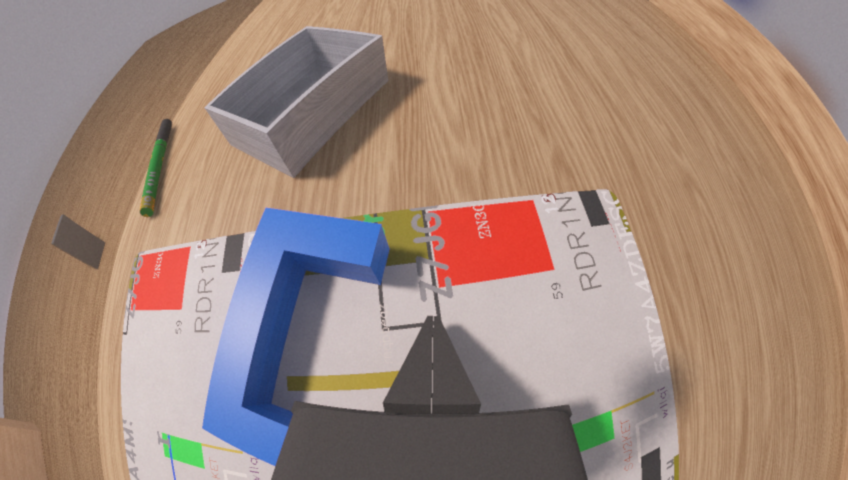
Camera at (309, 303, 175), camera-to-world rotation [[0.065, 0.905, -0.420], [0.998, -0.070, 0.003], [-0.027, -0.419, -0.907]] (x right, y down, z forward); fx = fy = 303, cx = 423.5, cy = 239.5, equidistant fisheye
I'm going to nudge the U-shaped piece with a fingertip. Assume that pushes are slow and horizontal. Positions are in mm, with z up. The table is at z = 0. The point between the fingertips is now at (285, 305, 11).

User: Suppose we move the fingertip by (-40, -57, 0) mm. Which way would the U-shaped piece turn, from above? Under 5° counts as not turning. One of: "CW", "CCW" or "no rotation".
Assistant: CCW

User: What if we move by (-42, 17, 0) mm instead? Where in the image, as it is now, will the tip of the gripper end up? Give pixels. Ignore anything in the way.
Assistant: (455, 253)

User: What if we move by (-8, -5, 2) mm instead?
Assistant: (423, 311)

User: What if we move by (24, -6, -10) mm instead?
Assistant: (426, 371)

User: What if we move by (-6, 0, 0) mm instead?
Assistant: (432, 315)
